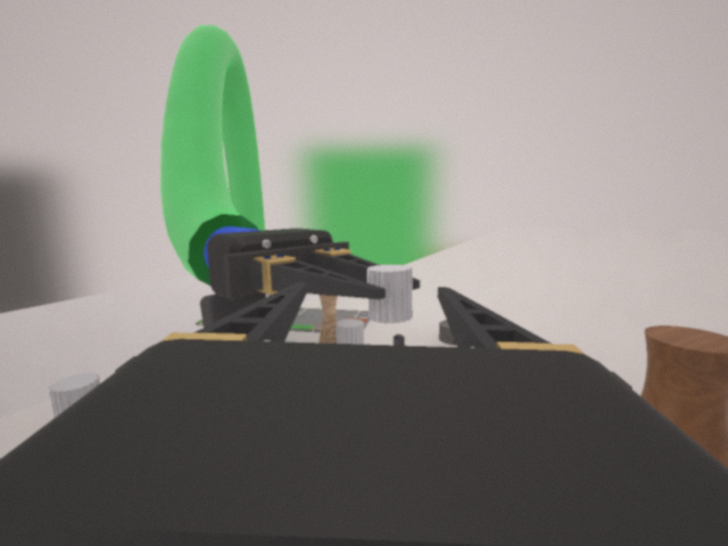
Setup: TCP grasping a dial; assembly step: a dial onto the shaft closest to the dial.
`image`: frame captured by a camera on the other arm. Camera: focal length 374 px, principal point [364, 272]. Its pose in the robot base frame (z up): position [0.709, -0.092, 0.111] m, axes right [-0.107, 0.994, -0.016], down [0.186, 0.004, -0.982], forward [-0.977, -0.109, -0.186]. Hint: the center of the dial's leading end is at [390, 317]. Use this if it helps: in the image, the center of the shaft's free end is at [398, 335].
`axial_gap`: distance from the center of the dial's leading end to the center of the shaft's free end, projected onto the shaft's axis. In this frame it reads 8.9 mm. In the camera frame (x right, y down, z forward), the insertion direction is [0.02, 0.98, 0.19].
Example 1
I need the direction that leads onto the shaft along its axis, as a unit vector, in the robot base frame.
[0.00, 0.00, -1.00]
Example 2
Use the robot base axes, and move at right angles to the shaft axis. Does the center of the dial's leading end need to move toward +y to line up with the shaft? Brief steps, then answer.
Move to the right ≈ 3.8 mm, along [-0.03, 1.00, 0.00]
Move further from the camera ≈ 0.0 mm, along [-1.00, -0.03, 0.00]
y: 3.8 × 1.0 + 0.0 × -0.03 = 3.8 mm
Final answer: yes
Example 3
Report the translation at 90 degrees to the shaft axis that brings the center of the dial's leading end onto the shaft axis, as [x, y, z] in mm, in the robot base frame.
[-0.1, 3.8, 0.0]
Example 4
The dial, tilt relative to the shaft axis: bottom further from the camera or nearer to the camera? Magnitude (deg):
nearer, 1°
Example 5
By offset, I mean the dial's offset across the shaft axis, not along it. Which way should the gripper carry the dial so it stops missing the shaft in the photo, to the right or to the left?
It should carry it to the right.
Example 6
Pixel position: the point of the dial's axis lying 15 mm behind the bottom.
[390, 286]
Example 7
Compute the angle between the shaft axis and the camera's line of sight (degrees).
70°
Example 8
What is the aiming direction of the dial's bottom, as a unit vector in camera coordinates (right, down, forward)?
[0.03, 0.99, 0.17]
